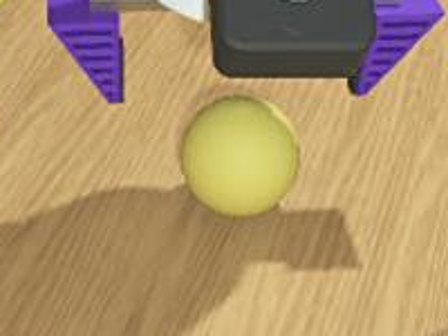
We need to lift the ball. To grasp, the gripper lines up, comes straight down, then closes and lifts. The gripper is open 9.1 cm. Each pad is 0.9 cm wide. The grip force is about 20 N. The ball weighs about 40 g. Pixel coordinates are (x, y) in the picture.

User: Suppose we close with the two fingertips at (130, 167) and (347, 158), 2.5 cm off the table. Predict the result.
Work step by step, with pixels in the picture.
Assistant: Way in: clear.
The fingers overlap it by 2.5 cm from their tips.
Width at the pads: 4.9 cm
Once gripped, the pads press on it about 10° from head-on.
Weight: about 40 g
Center of mass: (240, 156), 0.6 cm horizontally from the middle of where it's gripped
The pads can hold that.
Answer: It's held firmly, and lifts cleanly.
